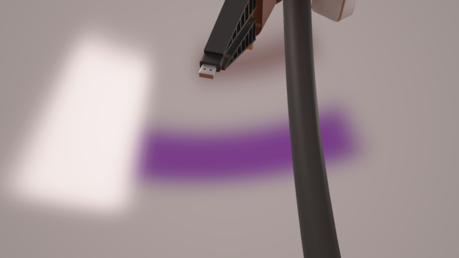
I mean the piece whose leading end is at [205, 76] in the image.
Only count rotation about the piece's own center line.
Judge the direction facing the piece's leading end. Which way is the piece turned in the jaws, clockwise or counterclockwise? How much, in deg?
Clockwise, 4°
